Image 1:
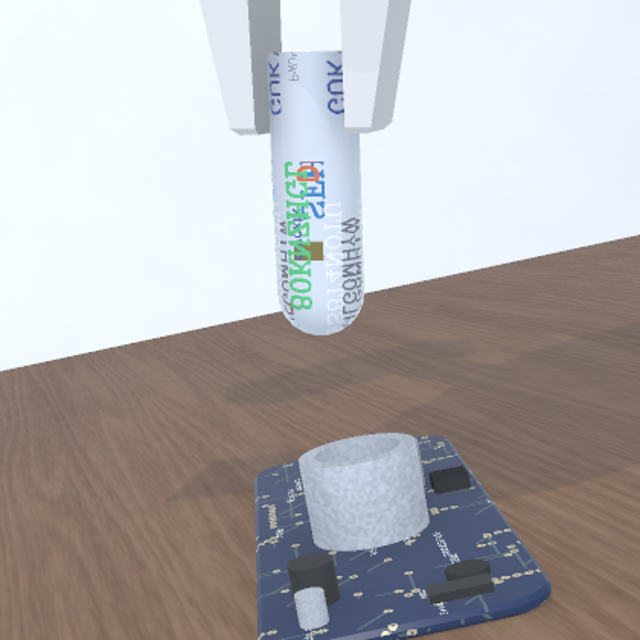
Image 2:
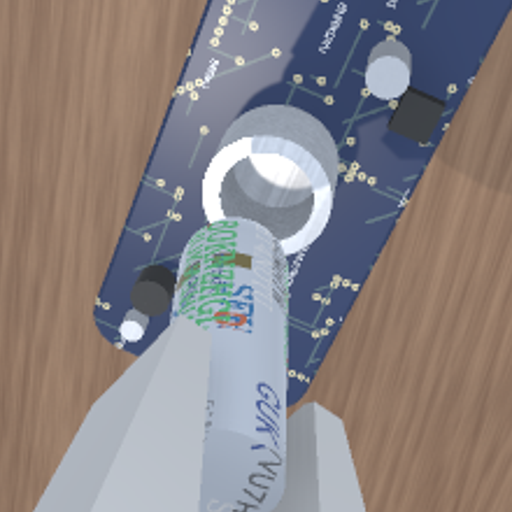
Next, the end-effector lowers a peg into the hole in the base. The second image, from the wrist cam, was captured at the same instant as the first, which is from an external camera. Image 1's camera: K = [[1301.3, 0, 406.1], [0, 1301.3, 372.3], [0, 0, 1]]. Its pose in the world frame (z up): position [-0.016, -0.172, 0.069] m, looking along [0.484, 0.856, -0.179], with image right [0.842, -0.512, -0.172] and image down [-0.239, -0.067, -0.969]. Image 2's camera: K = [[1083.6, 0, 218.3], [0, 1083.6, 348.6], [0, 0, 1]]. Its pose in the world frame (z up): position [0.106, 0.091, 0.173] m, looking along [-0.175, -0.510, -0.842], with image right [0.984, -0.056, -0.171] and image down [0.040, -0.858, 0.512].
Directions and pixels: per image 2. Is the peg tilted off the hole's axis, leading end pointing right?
No
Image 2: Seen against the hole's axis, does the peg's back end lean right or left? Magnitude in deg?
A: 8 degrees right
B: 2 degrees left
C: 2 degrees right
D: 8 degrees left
A
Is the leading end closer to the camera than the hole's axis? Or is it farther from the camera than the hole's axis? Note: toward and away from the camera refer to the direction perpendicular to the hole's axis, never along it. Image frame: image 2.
Closer
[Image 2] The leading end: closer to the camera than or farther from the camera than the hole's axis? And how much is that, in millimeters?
Closer, 1.4 mm
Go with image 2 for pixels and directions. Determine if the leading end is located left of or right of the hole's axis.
Left
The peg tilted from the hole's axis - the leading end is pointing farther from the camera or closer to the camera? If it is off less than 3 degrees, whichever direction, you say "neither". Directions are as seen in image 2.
Closer
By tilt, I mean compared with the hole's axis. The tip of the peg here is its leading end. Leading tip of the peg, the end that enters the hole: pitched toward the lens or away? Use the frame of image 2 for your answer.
Toward the lens
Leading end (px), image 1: (322, 333)
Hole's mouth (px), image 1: (356, 449)
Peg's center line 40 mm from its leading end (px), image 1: (313, 94)
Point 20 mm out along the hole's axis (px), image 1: (335, 337)
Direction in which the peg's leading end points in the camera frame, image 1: [0.02, 0.97, 0.23]
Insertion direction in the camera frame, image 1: [0.17, 0.97, 0.18]
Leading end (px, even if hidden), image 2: (236, 244)
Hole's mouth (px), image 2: (266, 198)
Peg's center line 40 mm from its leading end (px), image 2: (219, 437)
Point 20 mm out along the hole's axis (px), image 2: (247, 254)
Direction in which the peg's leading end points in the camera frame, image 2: [0.06, -0.61, 0.79]
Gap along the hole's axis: 20.8 mm
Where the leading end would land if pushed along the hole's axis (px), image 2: (257, 186)
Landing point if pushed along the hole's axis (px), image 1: (344, 450)
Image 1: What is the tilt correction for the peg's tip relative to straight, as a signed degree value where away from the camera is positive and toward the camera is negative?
-3°
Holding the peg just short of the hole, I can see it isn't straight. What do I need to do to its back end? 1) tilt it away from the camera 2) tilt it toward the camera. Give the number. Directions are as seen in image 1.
1
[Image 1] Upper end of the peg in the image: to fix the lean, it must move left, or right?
left
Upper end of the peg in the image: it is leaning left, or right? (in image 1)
right
